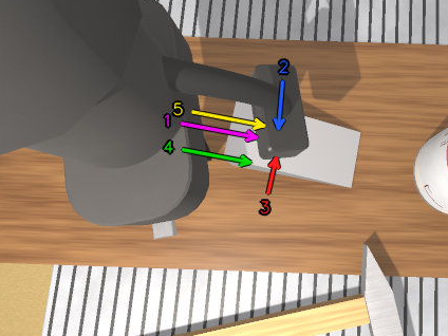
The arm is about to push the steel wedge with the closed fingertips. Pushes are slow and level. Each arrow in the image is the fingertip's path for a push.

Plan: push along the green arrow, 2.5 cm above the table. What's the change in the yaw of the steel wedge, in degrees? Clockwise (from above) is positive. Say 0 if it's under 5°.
-20
